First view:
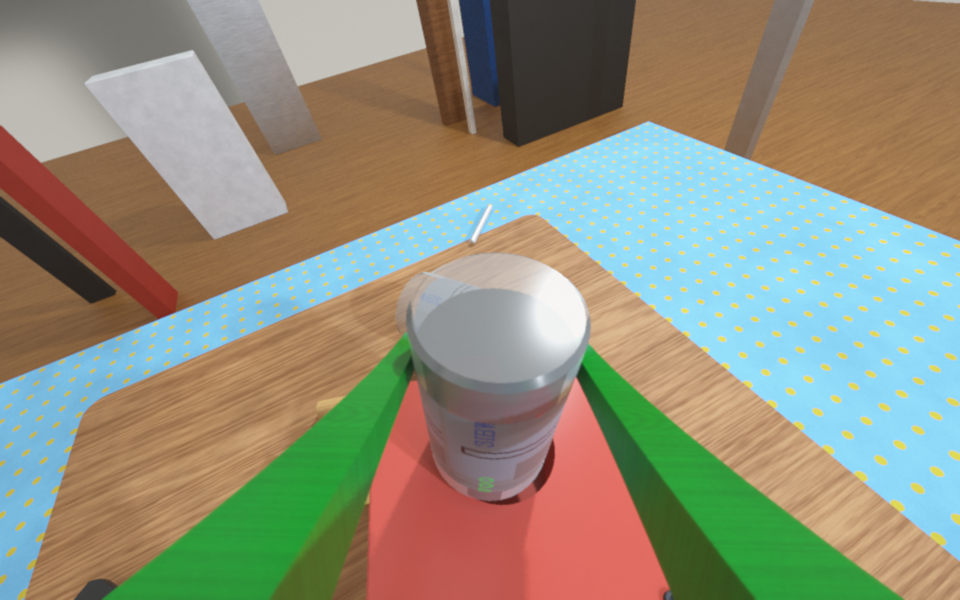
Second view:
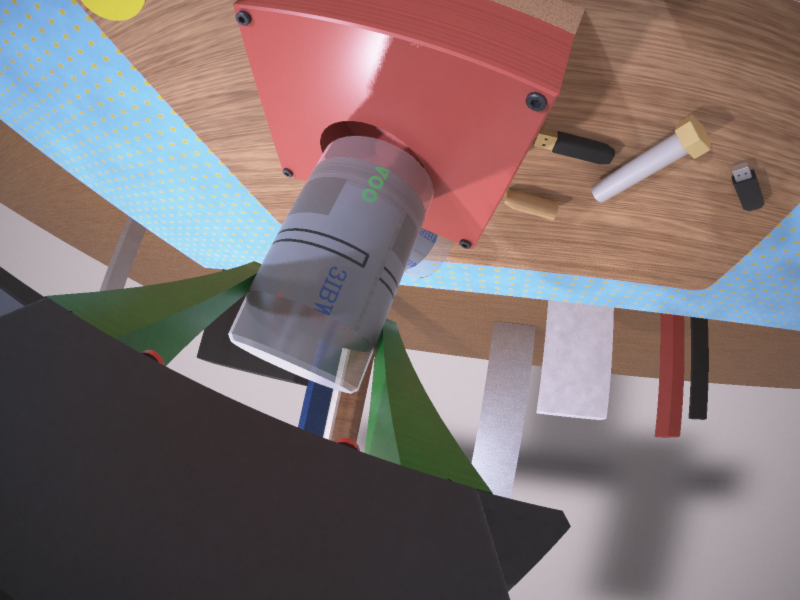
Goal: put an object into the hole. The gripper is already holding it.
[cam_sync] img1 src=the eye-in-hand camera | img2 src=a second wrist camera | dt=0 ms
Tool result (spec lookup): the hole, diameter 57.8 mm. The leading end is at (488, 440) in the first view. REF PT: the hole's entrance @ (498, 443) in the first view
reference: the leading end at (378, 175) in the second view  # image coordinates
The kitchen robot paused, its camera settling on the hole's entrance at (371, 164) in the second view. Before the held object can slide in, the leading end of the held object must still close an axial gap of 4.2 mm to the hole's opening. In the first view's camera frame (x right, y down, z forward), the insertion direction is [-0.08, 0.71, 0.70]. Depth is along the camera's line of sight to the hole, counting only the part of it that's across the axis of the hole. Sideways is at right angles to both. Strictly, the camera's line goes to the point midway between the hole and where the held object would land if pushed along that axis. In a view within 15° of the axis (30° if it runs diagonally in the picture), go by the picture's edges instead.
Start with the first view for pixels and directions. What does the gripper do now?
Tilt the object's back end 3° to the right and 3° further from the camera, pivoting on its leading end. Move the object 5 mm to the right and 2 mm further from the camera. Then guide it straight in.
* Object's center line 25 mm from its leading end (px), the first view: (490, 417)
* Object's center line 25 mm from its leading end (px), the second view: (358, 216)
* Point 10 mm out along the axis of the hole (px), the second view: (362, 179)
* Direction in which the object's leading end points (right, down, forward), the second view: [0.34, -0.89, 0.31]
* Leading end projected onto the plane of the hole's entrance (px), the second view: (382, 168)
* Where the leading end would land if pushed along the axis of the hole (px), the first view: (488, 443)
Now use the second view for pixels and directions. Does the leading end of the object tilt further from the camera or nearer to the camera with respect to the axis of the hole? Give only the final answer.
Further
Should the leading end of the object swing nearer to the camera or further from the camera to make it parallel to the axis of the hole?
Nearer
